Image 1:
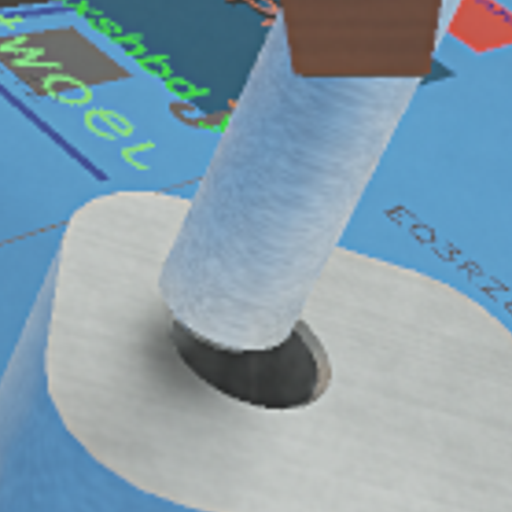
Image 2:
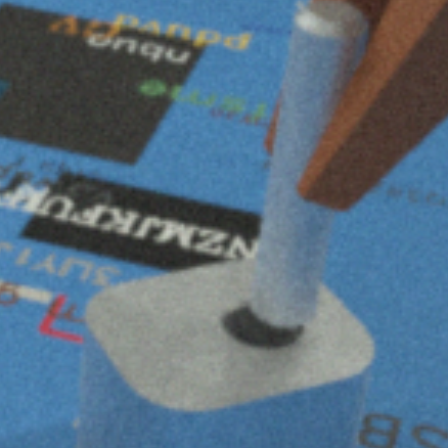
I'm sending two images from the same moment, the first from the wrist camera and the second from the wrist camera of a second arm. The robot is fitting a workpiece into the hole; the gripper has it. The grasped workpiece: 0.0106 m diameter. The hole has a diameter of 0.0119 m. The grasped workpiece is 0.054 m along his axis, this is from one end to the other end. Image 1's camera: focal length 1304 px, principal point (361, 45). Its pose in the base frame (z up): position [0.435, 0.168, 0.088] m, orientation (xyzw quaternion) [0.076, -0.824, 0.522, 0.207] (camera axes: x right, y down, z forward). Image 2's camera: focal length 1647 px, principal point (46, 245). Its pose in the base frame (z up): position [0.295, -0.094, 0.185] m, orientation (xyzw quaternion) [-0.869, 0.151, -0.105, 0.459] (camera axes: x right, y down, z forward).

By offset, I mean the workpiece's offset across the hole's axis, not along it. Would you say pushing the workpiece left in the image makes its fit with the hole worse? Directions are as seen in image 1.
Yes
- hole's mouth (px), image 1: (250, 344)
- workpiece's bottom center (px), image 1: (218, 316)
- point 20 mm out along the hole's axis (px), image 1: (362, 129)
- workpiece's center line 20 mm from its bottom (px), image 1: (325, 96)
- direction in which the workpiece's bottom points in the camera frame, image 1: [-0.41, 0.84, 0.36]
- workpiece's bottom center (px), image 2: (281, 315)
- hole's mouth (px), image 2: (262, 323)
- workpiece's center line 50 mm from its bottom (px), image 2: (329, 34)
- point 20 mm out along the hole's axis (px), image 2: (277, 218)
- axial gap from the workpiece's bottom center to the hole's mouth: 1 mm
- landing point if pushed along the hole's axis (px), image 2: (280, 321)
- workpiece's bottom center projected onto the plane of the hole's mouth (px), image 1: (212, 329)
